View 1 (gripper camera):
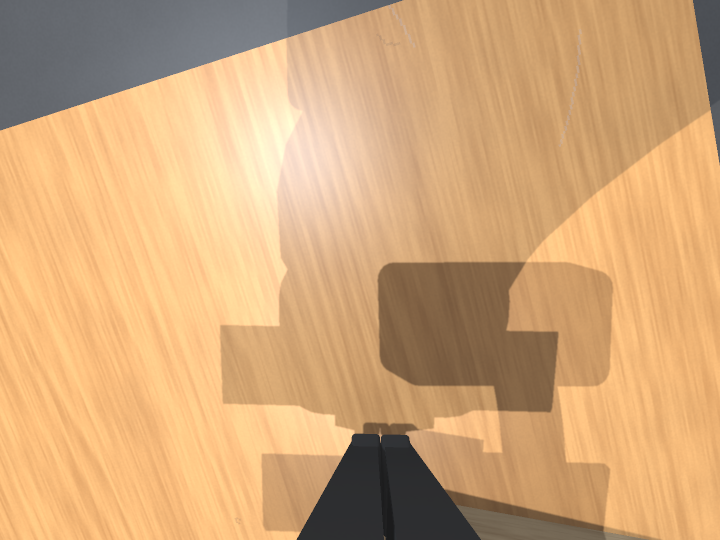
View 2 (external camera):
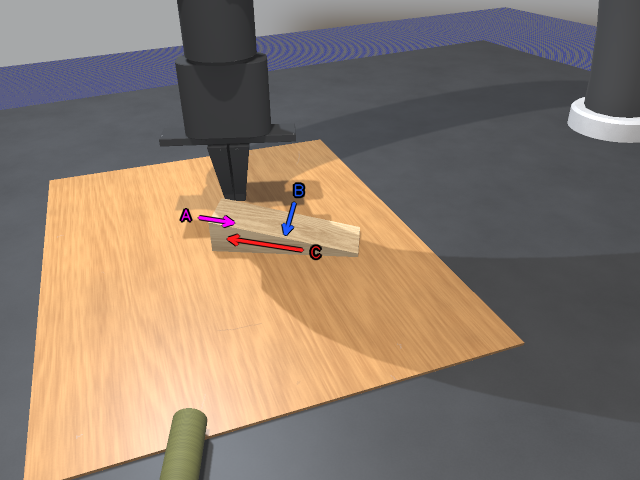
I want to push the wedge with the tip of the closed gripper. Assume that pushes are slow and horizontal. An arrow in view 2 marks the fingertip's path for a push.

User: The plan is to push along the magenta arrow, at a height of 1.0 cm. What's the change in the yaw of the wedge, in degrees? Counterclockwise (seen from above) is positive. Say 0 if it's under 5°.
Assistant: 0
